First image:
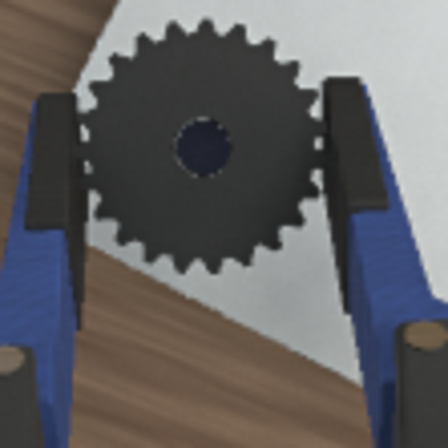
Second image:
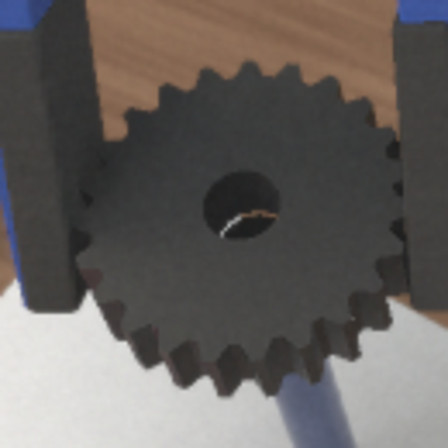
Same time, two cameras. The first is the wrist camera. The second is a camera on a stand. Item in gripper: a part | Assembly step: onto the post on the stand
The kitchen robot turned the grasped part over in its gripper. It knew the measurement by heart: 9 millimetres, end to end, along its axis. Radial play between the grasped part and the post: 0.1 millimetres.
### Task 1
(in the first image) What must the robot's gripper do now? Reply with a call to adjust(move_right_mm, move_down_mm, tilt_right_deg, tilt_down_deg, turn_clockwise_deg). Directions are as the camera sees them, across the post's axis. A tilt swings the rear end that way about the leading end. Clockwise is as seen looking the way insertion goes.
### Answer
adjust(0.1, 0.0, 0, 0, 0)
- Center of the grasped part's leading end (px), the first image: (202, 148)
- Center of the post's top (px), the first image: (203, 147)
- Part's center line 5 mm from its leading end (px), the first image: (202, 147)
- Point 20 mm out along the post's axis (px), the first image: (202, 147)
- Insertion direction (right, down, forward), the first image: [-0.01, -0.08, 1.00]
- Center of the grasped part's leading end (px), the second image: (255, 245)
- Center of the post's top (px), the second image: (255, 246)
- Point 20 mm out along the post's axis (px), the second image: (220, 147)
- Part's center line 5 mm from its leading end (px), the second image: (247, 222)
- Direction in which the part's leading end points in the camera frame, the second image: [0.08, 0.51, 0.86]
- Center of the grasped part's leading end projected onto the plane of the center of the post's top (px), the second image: (256, 246)
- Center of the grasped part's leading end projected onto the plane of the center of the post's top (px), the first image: (202, 148)
